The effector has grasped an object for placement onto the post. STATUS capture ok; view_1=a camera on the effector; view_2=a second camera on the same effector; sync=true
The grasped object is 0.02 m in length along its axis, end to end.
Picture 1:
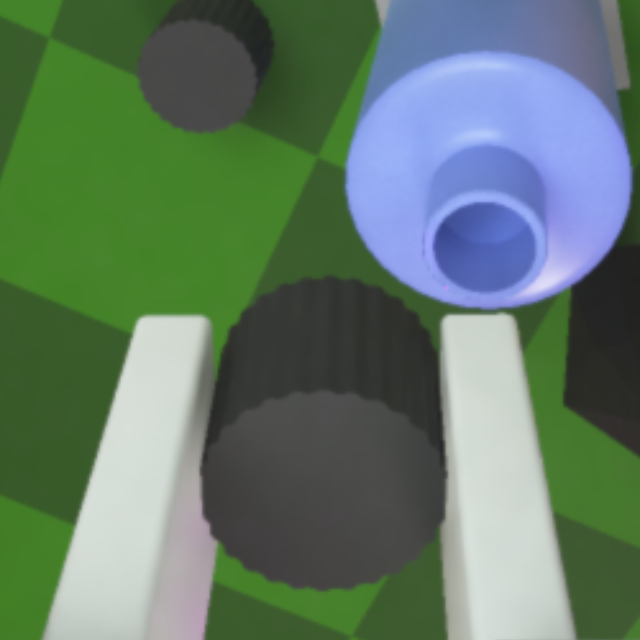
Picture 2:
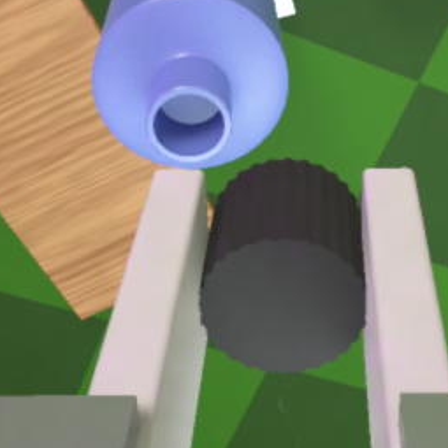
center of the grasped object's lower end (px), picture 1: (329, 371)
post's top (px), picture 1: (484, 248)
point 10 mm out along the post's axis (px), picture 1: (482, 290)
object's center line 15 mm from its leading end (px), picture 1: (325, 462)
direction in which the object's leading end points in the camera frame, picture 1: [-0.01, -0.45, 0.90]
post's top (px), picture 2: (189, 125)
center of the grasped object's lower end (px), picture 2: (287, 222)
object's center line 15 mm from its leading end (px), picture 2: (284, 286)
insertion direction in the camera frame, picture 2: [-0.10, -0.44, 0.89]
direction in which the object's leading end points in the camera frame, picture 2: [-0.01, -0.45, 0.90]
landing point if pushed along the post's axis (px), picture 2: (275, 128)
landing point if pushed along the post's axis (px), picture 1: (360, 233)
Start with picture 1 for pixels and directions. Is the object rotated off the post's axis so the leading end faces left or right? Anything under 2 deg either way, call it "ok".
left
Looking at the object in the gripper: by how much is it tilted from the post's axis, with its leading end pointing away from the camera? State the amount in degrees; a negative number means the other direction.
1
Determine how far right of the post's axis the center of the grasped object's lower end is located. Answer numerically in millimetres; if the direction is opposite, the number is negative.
-15.1
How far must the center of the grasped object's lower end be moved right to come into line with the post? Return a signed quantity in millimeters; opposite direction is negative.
15.1
